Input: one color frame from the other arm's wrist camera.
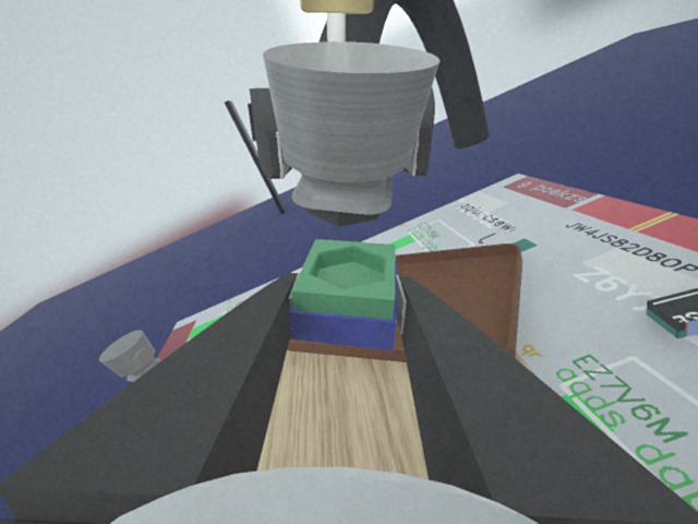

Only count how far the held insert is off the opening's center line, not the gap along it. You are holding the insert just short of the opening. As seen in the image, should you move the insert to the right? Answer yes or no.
Yes
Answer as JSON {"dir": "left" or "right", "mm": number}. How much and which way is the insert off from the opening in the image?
{"dir": "left", "mm": 2.3}
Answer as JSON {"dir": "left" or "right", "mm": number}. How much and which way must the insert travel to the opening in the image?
{"dir": "right", "mm": 2.3}
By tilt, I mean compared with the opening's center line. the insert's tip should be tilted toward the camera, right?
yes
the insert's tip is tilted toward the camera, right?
no
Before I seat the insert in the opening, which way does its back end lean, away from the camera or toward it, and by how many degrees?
Toward the camera, by 9 degrees.
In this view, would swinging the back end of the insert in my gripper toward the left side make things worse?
No
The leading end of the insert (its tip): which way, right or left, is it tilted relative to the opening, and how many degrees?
Left, 2°
